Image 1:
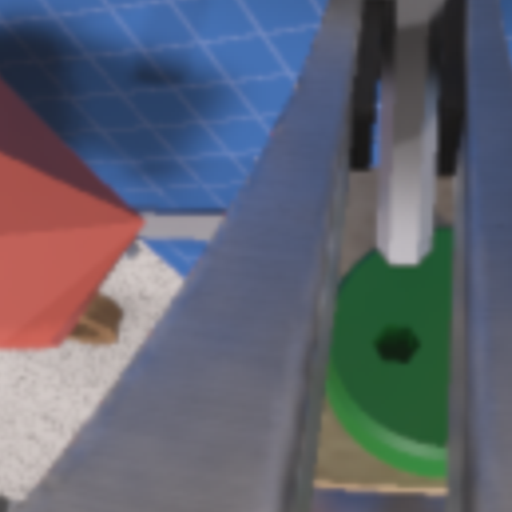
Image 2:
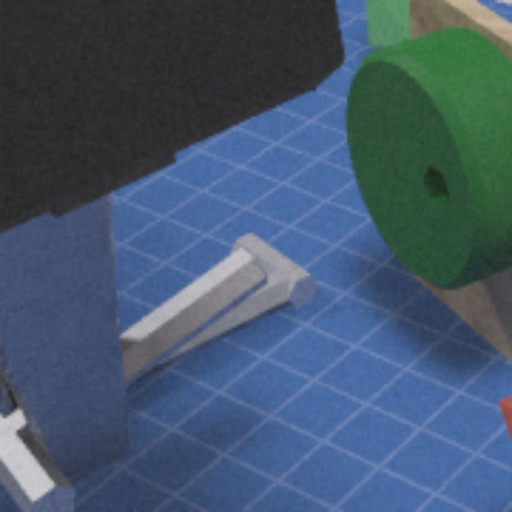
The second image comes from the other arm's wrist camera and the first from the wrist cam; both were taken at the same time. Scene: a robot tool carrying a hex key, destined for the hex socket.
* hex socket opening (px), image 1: (396, 343)
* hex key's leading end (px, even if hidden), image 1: (404, 249)
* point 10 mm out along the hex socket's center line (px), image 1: (398, 324)
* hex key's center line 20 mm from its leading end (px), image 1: (408, 147)
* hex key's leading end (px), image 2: (256, 263)
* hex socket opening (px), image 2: (436, 187)
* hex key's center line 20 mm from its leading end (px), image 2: (157, 336)
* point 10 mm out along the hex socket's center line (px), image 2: (389, 204)
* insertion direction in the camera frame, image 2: [0.78, -0.26, 0.57]
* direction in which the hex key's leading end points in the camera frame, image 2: [0.74, -0.54, 0.40]
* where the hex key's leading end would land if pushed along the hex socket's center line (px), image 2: (437, 196)
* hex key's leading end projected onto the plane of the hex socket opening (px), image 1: (396, 333)
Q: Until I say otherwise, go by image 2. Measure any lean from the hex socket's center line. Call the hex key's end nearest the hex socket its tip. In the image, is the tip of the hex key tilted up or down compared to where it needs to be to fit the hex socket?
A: up
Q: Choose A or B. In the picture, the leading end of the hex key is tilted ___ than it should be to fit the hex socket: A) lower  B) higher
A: B
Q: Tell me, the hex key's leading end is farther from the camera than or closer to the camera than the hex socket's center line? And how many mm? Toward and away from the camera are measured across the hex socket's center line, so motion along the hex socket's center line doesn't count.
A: 1.1 mm farther
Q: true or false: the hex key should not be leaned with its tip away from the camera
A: false
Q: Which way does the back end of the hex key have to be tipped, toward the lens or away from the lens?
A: Toward the lens
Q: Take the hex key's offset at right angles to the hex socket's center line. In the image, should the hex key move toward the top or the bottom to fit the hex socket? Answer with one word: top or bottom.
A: top
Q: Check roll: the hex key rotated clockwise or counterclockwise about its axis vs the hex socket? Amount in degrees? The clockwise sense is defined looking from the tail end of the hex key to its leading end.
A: 1° clockwise
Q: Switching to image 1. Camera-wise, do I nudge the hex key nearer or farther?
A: nearer
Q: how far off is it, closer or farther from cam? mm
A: farther, 2.0 mm
